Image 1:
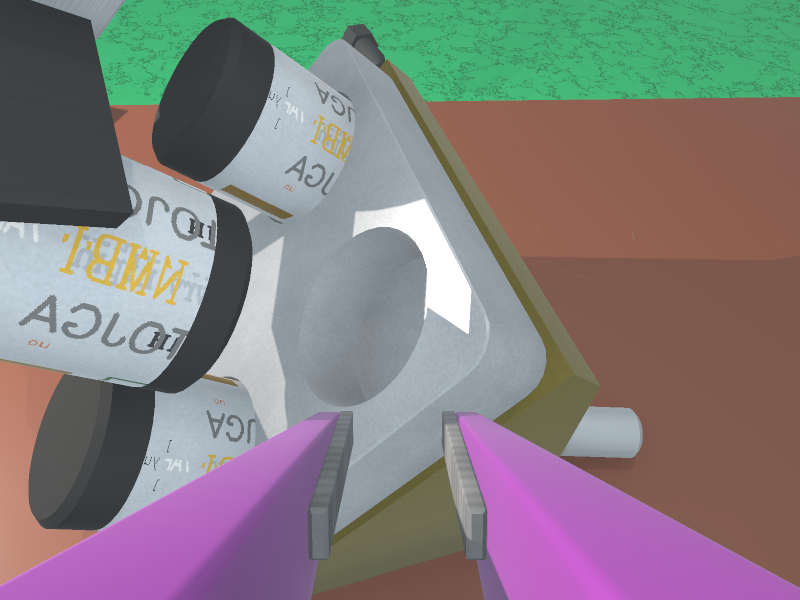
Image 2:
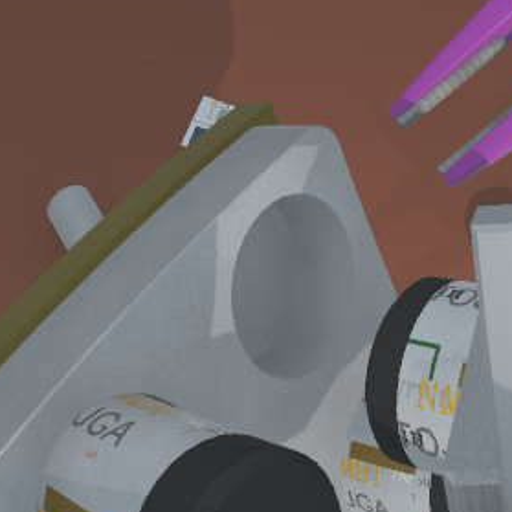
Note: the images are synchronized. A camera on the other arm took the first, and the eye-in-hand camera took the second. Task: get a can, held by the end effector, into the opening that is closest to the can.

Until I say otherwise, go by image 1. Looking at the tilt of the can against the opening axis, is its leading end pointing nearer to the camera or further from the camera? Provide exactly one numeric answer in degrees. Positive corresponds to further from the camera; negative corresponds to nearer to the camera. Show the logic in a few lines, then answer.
Leading end at (203, 298)
30 mm back along its center line: (62, 253)
If it were straight, that would be at (65, 251)
The difference has a component of 1.4 px further from the camera
At about 1.25 px/mm, that's 1.4 / 1.25 = 1.1 mm
Its back end leans asin(1.1 / 30) = 2° that way, so its leading end points nearer to the camera
Answer: -2
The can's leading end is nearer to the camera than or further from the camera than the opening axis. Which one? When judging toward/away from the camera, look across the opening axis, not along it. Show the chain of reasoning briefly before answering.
Image 1: leading end at (203, 298), opening at (357, 313)
Image 2: leading end at (415, 369), opening at (298, 287)
Let g be the gap along the axis, d the offset away from image 1's camera, and s the offset downward in image 1
s ≈ 9.0 mm
In image 1 it looks 34.2 mm out along the axis: 0.78 g + 0.62 d - 0.02 s = 34.2
In image 2 it looks 15.0 mm across the axis (down is positive): 1.0 d + 0.07 s = 15.0
Solving: g = 32.7 mm, d = 14.4 mm
Answer: Further
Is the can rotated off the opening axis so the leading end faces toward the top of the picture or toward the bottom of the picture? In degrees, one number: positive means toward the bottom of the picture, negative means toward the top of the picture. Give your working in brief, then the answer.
Leading end at (203, 298)
30 mm back along its center line: (62, 253)
If it were straight, that would be at (65, 251)
The difference has a component of 3.0 px toward the bottom of the picture
At about 5.12 px/mm, that's 3.0 / 5.12 = 0.6 mm
Its back end leans asin(0.6 / 30) = 1° that way, so its leading end points toward the top of the picture
Answer: -1
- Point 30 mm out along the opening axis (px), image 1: (256, 273)
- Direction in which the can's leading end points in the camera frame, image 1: [0.71, 0.29, 0.64]
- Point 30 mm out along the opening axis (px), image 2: (396, 302)
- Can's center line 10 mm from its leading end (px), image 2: (452, 377)
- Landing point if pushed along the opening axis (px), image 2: (310, 348)
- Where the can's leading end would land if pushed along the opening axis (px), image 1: (313, 335)
